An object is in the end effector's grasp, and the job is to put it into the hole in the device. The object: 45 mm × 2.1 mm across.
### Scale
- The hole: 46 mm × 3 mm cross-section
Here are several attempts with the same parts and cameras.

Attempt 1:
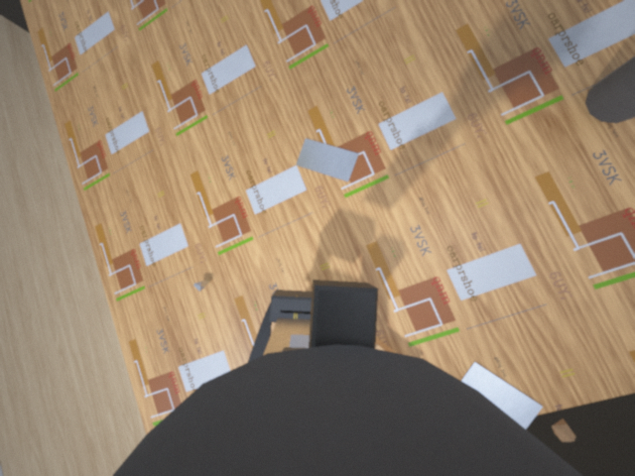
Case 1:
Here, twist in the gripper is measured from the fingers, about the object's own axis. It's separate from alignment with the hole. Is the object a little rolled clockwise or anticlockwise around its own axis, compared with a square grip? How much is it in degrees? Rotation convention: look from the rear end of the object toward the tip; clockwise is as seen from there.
0°
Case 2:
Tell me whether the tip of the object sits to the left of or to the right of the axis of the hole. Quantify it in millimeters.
0 mm
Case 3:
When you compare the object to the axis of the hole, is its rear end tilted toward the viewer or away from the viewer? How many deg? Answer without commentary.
0°
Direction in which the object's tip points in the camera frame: [-0.05, 0.06, 1.00]

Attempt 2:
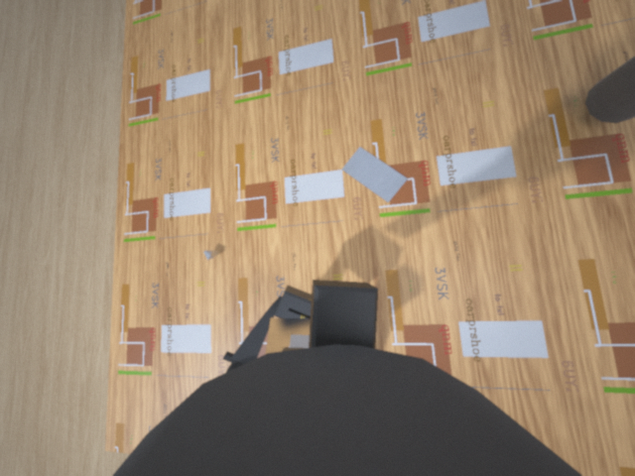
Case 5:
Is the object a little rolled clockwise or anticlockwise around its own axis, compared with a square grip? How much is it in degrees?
0°
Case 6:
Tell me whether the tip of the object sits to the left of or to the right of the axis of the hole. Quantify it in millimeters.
14 mm left
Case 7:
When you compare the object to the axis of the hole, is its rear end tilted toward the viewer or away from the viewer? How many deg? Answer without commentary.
0°
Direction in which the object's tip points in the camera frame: [-0.15, 0.05, 0.99]

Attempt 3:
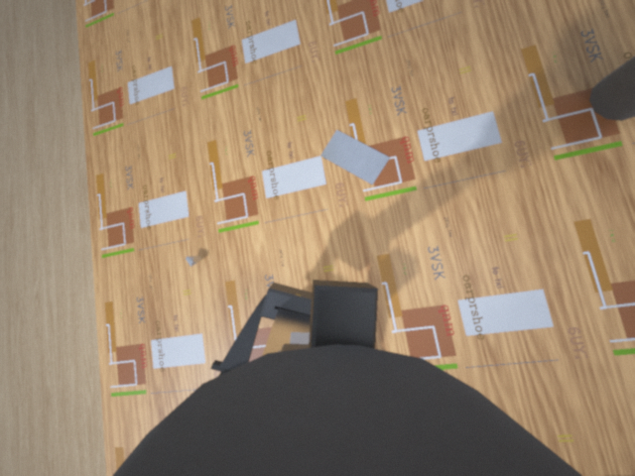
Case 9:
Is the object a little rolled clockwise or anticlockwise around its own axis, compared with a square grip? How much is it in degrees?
11° clockwise
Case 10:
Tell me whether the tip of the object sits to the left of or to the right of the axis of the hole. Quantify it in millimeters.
4 mm right
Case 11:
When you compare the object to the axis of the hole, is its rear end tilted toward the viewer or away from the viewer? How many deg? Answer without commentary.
3° away
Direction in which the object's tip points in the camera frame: [-0.05, 0.00, 1.00]

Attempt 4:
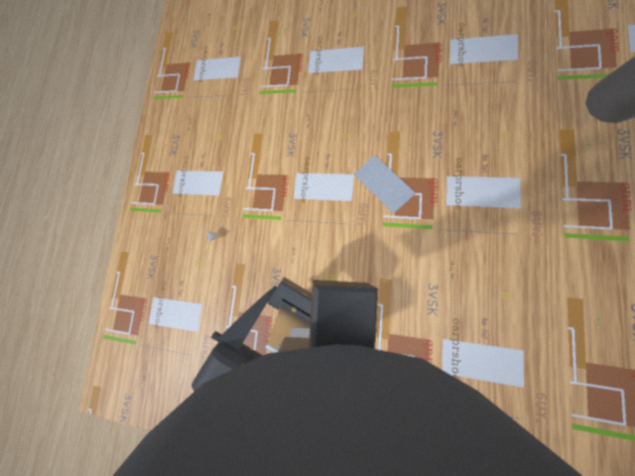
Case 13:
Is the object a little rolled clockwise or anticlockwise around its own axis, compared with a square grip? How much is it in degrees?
28° clockwise
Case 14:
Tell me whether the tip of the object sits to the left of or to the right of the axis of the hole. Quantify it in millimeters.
0 mm
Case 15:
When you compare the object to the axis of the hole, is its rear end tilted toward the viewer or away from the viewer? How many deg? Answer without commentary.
0°
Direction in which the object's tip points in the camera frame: [-0.06, 0.04, 1.00]

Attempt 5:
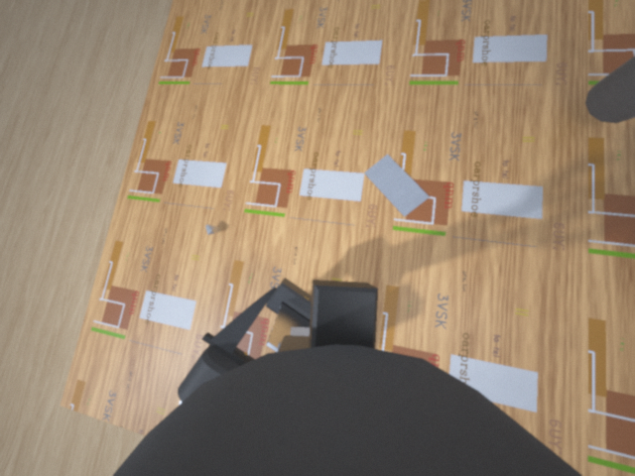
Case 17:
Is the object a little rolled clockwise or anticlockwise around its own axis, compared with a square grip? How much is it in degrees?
31° clockwise
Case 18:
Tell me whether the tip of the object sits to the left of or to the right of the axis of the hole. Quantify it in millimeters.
0 mm
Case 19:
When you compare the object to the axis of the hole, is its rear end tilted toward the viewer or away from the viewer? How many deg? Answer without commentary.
0°
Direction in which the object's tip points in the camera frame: [-0.06, 0.04, 1.00]

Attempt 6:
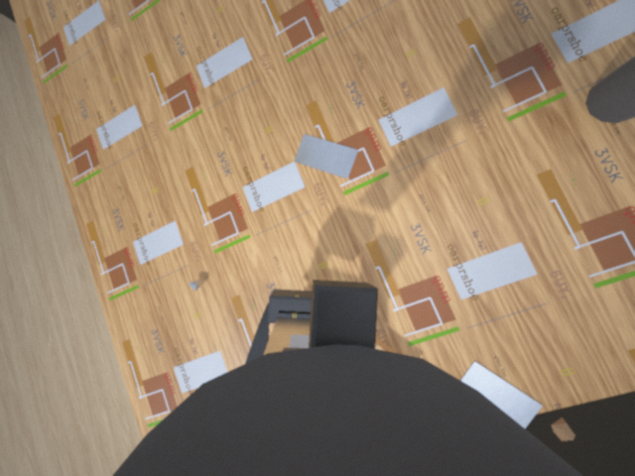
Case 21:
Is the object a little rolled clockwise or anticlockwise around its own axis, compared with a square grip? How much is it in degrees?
0°
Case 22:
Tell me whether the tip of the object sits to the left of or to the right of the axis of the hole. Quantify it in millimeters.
0 mm
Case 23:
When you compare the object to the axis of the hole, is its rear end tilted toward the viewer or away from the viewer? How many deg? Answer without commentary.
0°
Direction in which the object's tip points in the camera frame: [-0.06, 0.04, 1.00]

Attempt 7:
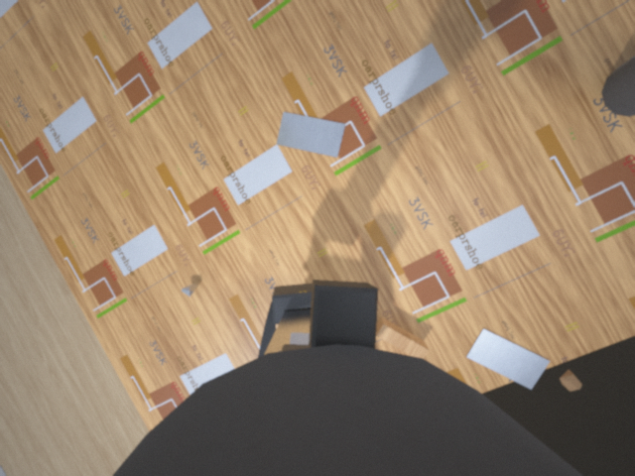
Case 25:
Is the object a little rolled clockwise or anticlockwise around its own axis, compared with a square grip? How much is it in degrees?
7° anticlockwise
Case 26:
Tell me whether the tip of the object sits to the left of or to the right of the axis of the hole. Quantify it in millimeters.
0 mm
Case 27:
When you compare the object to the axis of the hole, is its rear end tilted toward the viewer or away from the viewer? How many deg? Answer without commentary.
0°
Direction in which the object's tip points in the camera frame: [0.05, -0.06, 1.00]

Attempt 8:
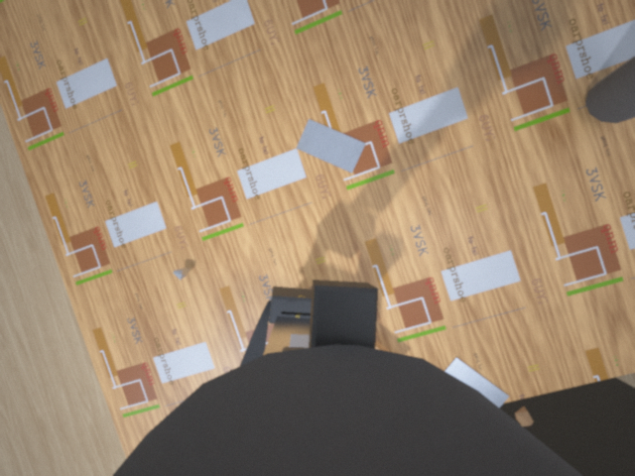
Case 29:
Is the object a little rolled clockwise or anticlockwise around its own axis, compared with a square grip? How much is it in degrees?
2° clockwise
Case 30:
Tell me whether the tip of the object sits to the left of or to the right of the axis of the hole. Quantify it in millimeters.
4 mm left
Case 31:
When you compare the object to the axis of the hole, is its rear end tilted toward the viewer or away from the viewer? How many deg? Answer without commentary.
6° toward
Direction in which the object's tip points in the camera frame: [-0.06, 0.04, 1.00]
